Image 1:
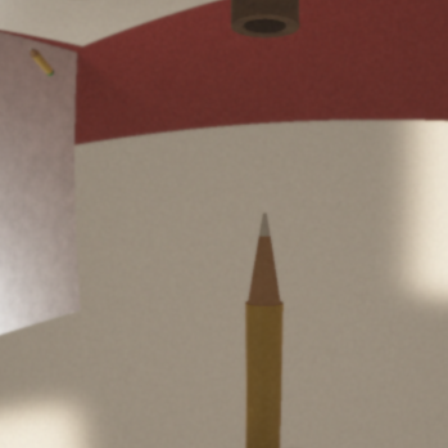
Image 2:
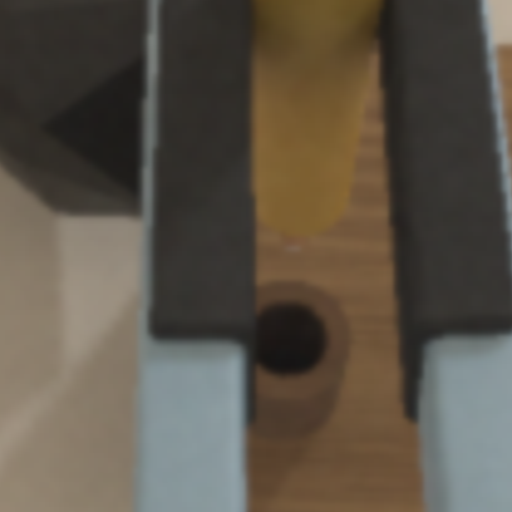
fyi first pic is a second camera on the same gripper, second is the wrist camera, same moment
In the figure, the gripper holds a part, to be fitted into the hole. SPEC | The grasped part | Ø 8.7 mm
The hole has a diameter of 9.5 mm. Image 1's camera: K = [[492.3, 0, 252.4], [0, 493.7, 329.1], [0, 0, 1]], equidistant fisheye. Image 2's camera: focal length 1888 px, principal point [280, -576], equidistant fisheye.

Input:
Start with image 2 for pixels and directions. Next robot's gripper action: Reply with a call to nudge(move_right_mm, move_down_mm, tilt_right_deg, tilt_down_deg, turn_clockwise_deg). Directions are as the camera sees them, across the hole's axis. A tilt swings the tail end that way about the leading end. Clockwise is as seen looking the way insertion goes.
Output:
nudge(0.0, 0.3, 0, 0, 0)
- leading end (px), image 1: [264, 213]
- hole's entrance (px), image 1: [265, 26]
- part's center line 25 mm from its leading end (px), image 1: [264, 324]
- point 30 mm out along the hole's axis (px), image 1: [265, 155]
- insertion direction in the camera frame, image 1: [0.00, -0.97, -0.25]
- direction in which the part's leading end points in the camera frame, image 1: [0.00, -0.97, -0.25]
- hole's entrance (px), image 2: [287, 339]
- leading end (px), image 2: [294, 247]
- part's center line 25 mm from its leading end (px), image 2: [301, 174]
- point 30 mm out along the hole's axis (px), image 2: [292, 280]
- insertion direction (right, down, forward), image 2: [-0.01, 0.64, 0.77]
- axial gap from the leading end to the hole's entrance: 0.043 m
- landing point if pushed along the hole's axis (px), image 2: [286, 336]
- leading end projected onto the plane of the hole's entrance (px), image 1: [265, 27]
